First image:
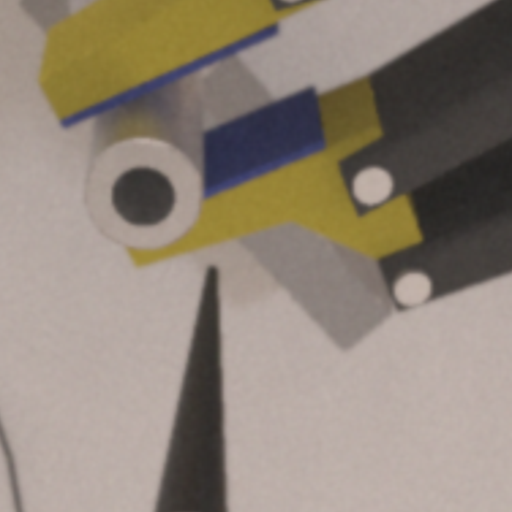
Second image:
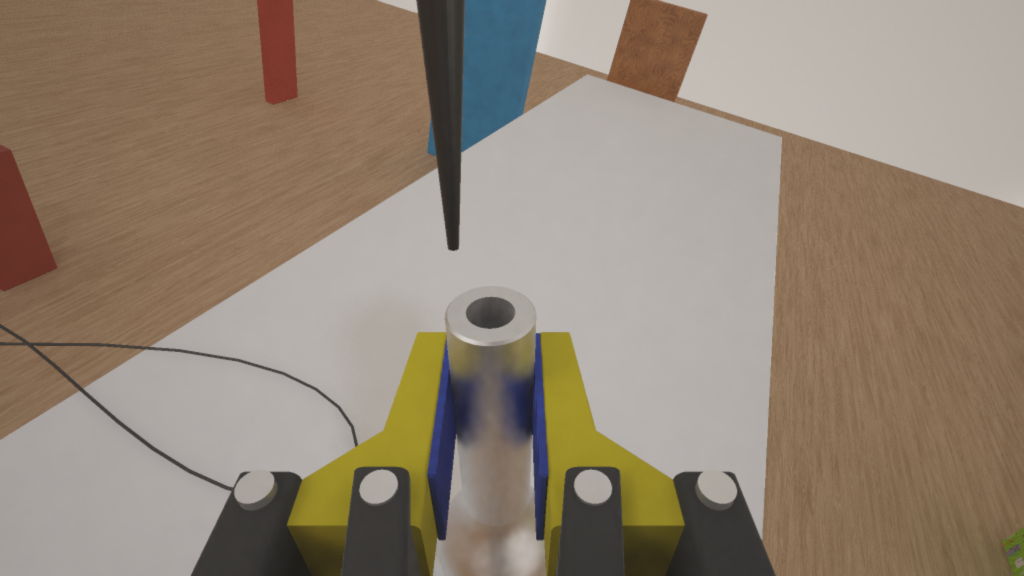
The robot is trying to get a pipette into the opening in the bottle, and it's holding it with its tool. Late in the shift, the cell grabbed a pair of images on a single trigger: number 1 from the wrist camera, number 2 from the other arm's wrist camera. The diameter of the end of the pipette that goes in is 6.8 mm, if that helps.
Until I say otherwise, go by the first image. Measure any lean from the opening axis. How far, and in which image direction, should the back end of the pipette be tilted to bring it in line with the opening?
3° to the right
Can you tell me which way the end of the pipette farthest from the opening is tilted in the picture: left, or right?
Left
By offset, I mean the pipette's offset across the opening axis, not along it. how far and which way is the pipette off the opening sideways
7.8 mm right
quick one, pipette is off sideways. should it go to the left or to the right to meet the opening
to the left
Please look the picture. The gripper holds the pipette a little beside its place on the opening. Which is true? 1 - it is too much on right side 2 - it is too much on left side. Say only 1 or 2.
1
